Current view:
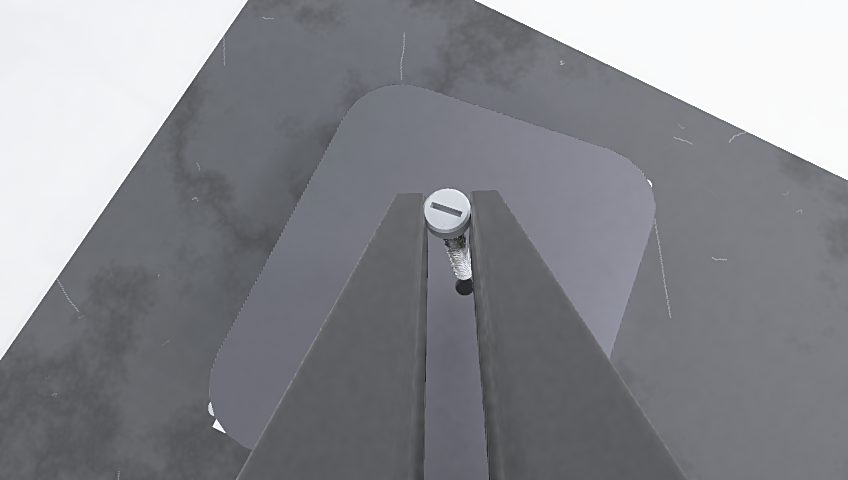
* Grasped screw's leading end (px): (463, 271)
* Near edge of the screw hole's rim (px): (464, 295)
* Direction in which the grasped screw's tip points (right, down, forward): [0.15, 0.36, 0.92]
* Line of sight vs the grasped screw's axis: 19°
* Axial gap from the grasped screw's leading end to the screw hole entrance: 1.69 cm
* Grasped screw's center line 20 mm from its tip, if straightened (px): (464, 244)
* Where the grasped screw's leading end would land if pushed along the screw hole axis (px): (463, 288)

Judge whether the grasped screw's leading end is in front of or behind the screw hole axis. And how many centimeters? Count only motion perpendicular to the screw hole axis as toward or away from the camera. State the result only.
0.07 cm in front

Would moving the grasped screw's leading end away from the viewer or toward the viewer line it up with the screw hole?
Away

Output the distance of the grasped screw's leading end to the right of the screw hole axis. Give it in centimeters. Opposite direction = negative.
-0.03

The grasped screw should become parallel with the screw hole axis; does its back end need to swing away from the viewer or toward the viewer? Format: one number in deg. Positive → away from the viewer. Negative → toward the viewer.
-1
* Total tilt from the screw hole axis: 6°
